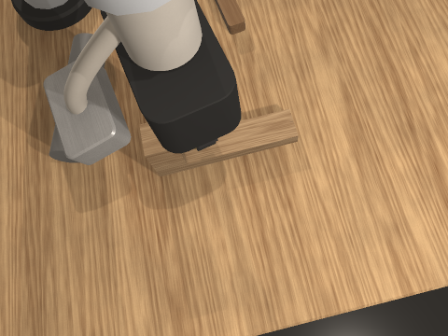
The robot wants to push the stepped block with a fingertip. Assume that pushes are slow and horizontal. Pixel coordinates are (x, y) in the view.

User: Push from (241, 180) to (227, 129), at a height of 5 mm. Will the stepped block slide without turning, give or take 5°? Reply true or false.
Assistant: false
